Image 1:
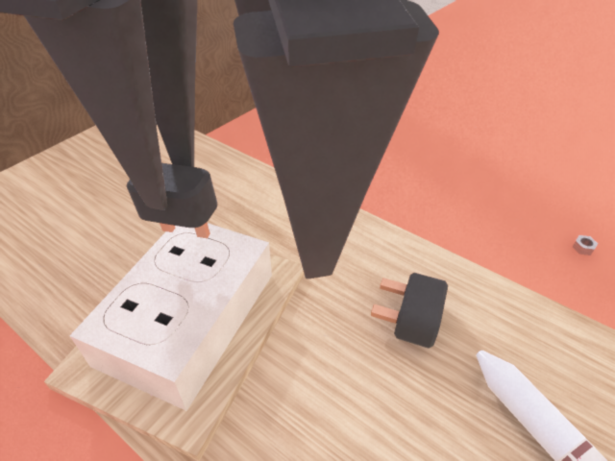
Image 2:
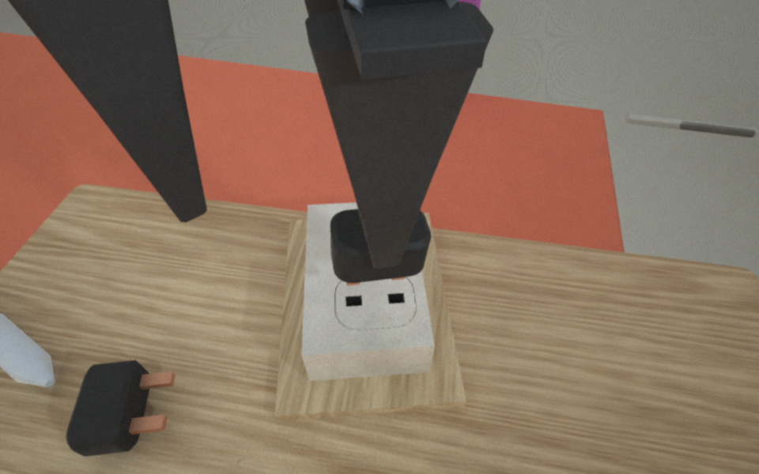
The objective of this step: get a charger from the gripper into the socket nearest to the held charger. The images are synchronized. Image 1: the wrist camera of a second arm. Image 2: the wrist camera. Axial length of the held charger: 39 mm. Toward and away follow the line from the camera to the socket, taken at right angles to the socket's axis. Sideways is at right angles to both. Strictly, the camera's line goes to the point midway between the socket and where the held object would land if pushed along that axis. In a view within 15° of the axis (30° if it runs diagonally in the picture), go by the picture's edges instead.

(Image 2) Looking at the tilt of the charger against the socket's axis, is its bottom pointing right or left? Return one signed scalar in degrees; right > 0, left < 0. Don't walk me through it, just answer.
-4
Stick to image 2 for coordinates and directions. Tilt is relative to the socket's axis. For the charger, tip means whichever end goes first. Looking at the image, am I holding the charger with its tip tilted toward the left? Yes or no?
Yes
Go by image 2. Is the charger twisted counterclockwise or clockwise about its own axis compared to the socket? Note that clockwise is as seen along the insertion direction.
Counterclockwise
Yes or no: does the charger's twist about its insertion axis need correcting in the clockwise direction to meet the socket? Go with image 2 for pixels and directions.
Yes
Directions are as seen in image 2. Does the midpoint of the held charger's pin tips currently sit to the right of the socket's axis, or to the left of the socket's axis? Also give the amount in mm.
Right, 0.2 mm
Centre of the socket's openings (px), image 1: [192, 256]
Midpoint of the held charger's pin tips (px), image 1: [186, 233]
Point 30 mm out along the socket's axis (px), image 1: [182, 219]
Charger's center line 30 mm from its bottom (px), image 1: [172, 191]
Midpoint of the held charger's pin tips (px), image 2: [375, 279]
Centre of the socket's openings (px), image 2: [375, 299]
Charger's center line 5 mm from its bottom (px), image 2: [375, 273]
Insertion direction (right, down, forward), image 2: [0.00, 0.64, 0.77]
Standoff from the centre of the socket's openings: 19.0 mm
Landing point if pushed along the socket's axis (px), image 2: [375, 300]
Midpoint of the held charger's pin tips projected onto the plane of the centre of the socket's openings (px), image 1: [192, 255]
